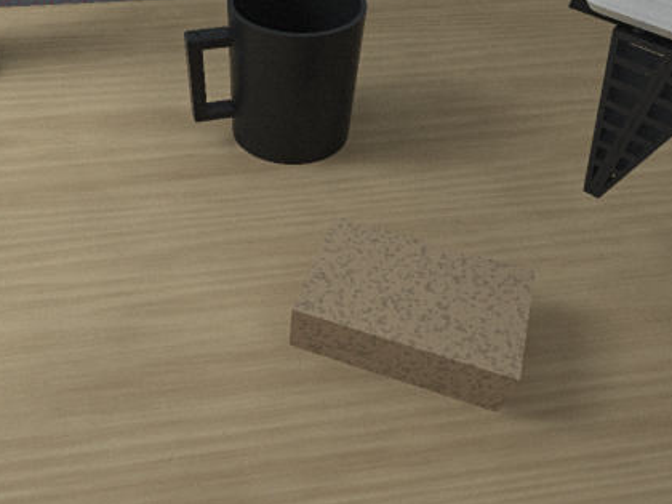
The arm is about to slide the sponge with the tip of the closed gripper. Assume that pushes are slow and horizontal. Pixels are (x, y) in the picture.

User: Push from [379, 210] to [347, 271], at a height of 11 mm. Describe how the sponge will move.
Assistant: It slides, and turns counterclockwise by about 20° (seen from above).
